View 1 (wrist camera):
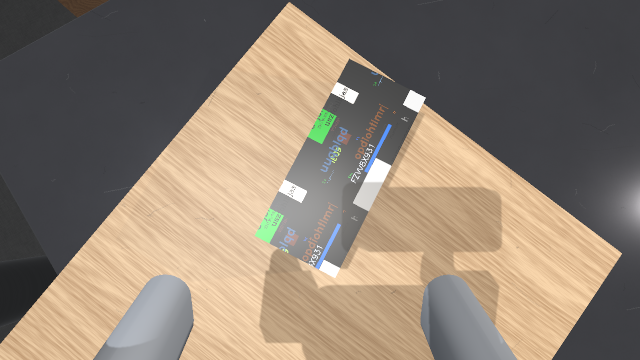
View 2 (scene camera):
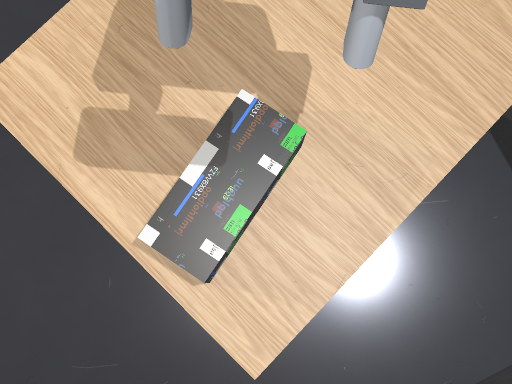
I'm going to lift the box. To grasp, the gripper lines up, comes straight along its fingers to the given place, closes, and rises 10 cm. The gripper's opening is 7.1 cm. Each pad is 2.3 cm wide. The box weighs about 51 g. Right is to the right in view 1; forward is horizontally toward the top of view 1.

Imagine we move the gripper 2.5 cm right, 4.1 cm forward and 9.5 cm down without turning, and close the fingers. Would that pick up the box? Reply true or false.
false

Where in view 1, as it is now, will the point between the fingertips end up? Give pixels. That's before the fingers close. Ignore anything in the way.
(351, 193)
